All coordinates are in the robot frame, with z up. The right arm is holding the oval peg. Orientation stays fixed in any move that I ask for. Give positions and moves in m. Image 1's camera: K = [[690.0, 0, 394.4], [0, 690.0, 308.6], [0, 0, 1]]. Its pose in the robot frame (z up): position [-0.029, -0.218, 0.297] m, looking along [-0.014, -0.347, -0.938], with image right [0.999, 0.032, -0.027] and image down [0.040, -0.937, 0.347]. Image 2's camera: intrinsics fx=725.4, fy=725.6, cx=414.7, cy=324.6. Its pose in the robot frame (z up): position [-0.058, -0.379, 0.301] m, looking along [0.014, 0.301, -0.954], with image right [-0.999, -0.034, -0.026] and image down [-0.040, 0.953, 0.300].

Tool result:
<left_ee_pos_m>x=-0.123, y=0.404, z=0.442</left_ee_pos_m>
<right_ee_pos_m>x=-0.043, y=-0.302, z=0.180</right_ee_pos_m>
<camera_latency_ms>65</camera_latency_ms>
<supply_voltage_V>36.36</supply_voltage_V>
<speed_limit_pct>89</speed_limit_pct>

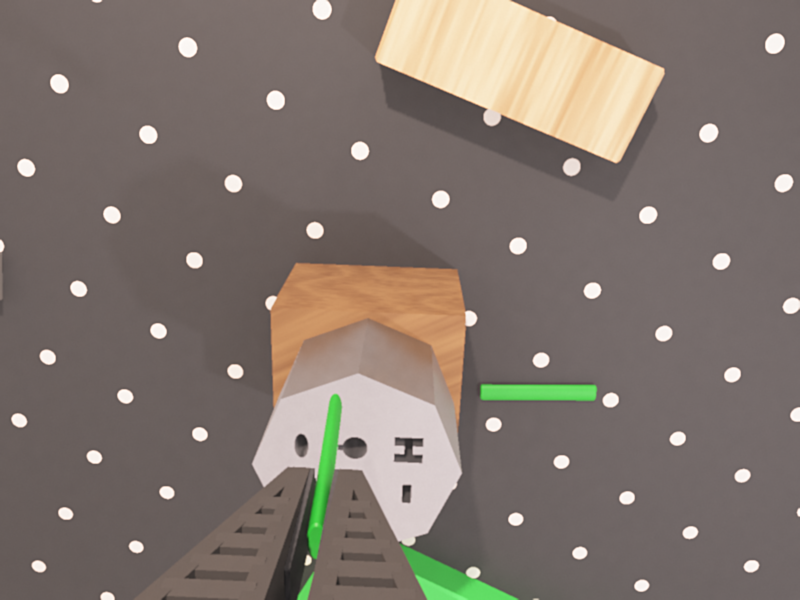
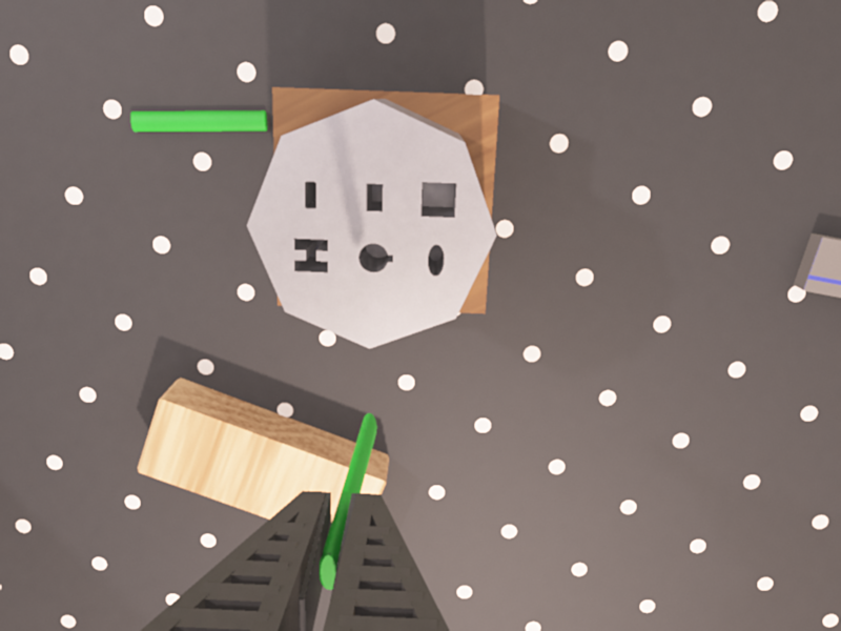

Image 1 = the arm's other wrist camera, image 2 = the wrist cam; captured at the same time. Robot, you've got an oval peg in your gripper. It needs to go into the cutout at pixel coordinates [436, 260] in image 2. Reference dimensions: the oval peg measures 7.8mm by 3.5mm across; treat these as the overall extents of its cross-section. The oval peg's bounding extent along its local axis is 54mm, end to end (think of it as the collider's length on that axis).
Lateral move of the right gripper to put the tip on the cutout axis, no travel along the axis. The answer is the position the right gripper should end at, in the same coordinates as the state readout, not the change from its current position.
x=-0.058, y=-0.336, z=0.180
